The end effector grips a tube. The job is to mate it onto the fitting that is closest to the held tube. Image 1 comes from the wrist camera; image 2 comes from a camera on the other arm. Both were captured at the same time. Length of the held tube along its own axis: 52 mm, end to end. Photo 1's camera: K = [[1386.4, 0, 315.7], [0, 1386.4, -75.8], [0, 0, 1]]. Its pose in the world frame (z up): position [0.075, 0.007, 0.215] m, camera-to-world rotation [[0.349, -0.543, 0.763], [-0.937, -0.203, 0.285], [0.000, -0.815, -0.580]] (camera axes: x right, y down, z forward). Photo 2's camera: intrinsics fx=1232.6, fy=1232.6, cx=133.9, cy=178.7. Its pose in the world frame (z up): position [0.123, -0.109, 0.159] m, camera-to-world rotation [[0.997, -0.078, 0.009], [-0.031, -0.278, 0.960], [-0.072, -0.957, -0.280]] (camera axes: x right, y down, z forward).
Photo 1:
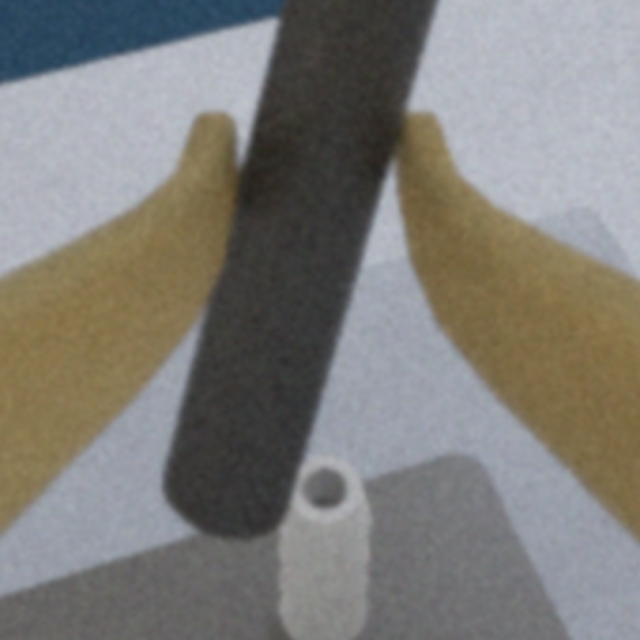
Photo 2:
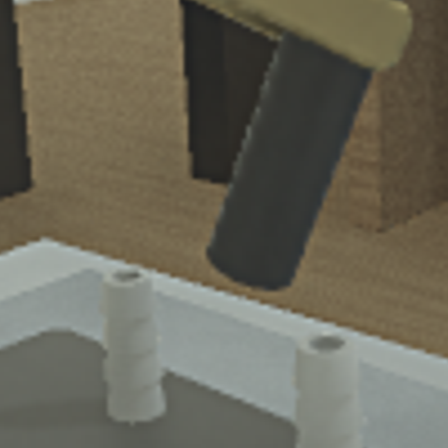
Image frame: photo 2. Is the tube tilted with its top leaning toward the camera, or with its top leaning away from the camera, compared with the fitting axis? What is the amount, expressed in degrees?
toward, 5°

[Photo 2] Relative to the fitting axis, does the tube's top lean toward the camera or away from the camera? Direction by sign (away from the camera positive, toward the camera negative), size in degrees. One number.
-5

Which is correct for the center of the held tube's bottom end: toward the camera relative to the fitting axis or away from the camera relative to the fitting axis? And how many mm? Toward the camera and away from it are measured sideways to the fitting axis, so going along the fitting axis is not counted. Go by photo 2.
away, 5.0 mm

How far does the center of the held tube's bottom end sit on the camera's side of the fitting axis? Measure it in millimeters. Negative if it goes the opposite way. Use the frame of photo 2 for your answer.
-5.0

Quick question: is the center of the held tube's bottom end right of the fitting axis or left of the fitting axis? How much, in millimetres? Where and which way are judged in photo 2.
left, 9.3 mm
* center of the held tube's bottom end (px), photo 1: [225, 492]
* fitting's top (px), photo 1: [324, 488]
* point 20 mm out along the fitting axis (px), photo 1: [325, 355]
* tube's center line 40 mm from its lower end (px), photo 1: [335, 92]
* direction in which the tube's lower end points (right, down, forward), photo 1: [-0.24, 0.92, 0.31]
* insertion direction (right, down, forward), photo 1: [0.00, 0.81, 0.58]
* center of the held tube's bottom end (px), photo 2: [248, 267]
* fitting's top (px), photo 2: [326, 343]
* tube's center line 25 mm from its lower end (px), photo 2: [314, 89]
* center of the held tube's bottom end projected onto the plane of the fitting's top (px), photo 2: [251, 329]
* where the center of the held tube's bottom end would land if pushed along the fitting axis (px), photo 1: [229, 546]

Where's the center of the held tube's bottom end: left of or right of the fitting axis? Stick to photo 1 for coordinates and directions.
left

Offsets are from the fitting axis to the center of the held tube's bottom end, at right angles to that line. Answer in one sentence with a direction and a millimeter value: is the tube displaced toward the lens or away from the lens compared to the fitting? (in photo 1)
It is displaced 5.4 mm toward the lens.

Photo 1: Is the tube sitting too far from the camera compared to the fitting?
No
